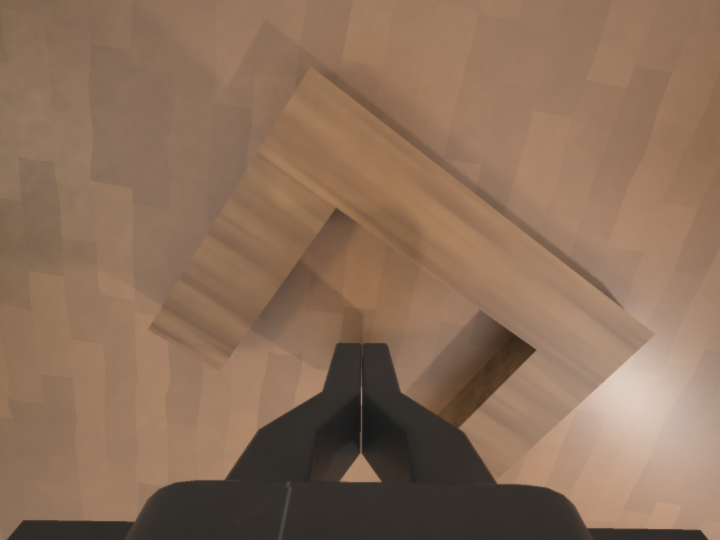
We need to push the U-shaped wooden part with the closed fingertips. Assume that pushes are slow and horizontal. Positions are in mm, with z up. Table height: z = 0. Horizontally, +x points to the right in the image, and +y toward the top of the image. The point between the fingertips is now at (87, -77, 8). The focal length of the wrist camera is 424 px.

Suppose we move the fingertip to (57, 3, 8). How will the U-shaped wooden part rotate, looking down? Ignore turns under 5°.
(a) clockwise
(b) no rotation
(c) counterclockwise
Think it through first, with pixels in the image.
The push goes from (361, 372) to (230, 73).
In the image, it goes mostly up.
The center of mass is at (417, 299).
The push's line passes left of the center of mass.
Pushing up, left of the center of mass, turns it clockwise.
Answer: a

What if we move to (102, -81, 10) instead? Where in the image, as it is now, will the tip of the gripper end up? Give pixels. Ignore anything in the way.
(410, 387)
